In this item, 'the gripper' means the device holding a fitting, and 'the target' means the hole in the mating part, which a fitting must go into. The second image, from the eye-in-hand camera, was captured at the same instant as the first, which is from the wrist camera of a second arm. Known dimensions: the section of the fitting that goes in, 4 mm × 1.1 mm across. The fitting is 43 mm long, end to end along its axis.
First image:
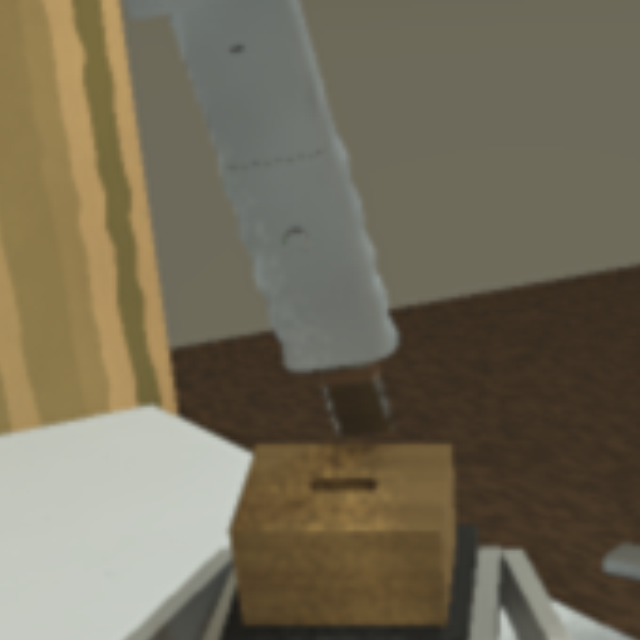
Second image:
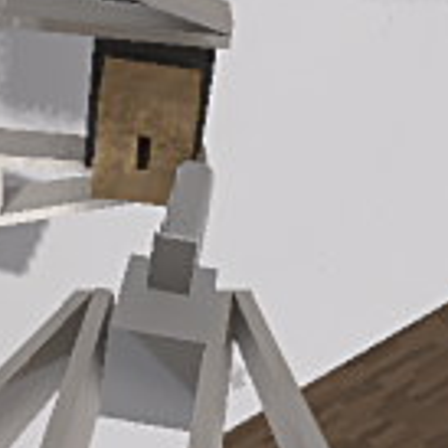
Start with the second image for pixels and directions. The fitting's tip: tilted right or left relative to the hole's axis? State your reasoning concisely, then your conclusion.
Tip at (198, 169)
30 mm back along its center line: (168, 300)
If it were straight, that would be at (190, 347)
The difference has a component of 25.9 px left
At about 10.7 px/mm, that's 25.9 / 10.7 = 2.4 mm
Its rear end leans asin(2.4 / 30) = 5° that way, so its tip points right
=> Right
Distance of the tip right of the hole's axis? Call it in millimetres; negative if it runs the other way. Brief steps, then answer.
Tip at (198, 169), hole at (143, 153)
Gap along the axis ≈ 0.5 mm
Pushed straight in, it lands at (198, 167)
Its miss has a component of 55.9 px right
Scale that way ≈ 8.88 px/mm
Offset = 55.9 / 8.88 = 6.3 mm
=> +6.3
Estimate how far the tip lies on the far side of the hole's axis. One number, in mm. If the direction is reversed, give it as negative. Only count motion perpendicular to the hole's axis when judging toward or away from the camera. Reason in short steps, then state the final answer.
The second image: tip at (198, 169), hole at (143, 153)
The first image: tip at (366, 430), hole at (344, 485)
Let g be the gap along the axis, d the offset away from the second image's camera, and s the offset to the right in the second image
s ≈ 6.3 mm
In the second image it looks 1.0 mm out along the axis: 0.55 g + 0.84 d - 0.04 s = 1.0
In the first image it looks 3.7 mm out along the axis: 0.85 g - 0.07 d + 0.53 s = 3.7
Solving: g = 0.5 mm, d = 1.2 mm
=> +1.2
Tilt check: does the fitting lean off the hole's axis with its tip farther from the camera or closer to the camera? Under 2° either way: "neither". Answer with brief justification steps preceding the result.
If it were straight, the fitting would be seen about 34° from end-on
It's seen about 24° from end-on
Its rear end leans 34 - 24 = 10° closer to the camera, so its tip points farther from the camera
=> Farther
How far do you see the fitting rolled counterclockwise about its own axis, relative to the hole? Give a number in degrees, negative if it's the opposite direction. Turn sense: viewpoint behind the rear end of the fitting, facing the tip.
0
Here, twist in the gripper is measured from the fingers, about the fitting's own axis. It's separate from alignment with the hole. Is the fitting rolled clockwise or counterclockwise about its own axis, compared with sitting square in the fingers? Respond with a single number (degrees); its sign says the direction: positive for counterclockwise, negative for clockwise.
-11
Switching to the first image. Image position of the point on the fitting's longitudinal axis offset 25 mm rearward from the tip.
(257, 81)
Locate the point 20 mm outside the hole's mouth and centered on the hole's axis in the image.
(312, 193)
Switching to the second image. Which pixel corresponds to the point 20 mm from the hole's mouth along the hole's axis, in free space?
(131, 263)
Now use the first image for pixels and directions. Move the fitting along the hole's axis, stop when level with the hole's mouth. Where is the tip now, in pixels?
(367, 436)
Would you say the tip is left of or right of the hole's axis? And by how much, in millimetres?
Right, 1.9 mm
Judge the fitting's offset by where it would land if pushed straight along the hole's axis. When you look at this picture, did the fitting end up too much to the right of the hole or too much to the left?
right
